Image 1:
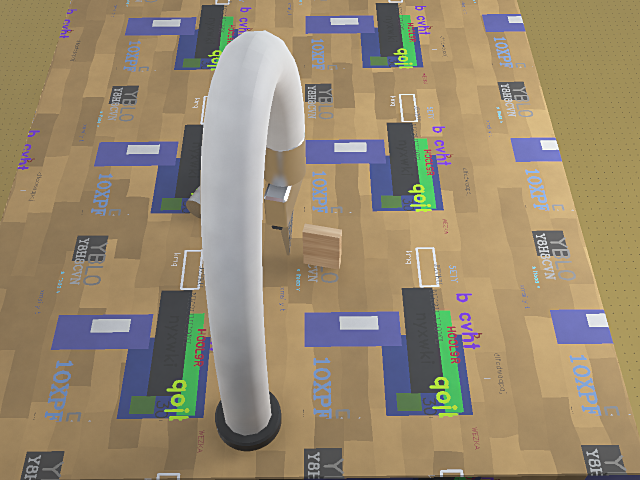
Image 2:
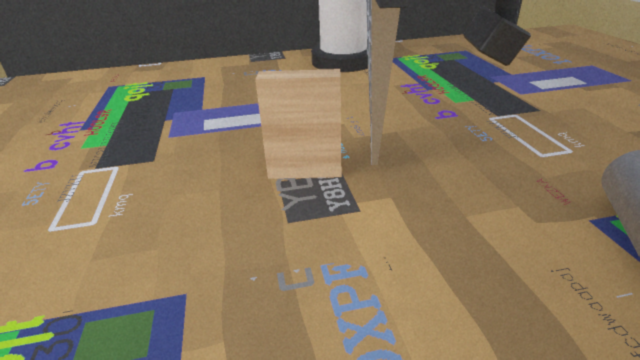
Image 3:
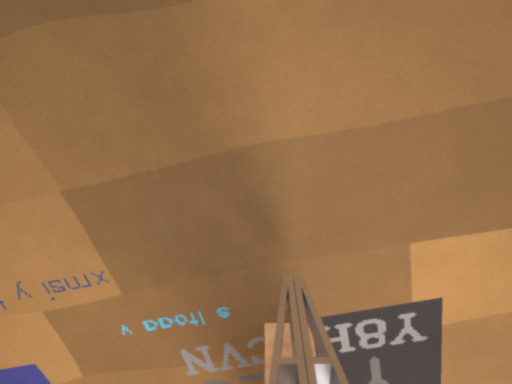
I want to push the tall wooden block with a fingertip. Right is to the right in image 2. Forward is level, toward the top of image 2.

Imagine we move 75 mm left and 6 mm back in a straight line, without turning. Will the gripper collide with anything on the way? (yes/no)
yes
